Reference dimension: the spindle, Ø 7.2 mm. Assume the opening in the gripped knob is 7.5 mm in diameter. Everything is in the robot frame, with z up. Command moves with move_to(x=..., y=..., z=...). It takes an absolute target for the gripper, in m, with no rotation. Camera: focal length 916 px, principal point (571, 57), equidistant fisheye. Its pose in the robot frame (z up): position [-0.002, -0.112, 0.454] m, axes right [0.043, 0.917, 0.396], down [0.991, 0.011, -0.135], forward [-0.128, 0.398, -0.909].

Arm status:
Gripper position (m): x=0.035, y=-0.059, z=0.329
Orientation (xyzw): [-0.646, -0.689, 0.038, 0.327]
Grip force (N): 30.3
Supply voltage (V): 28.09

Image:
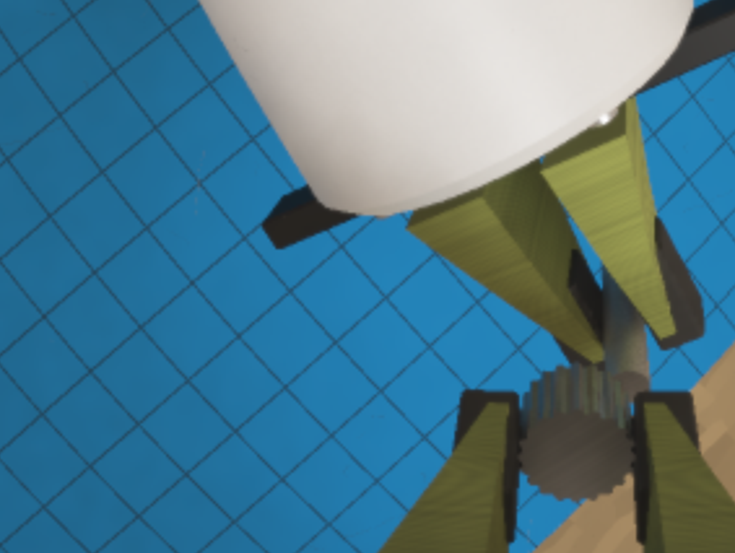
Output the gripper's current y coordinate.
-0.059 m
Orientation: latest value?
[-0.646, -0.689, 0.038, 0.327]
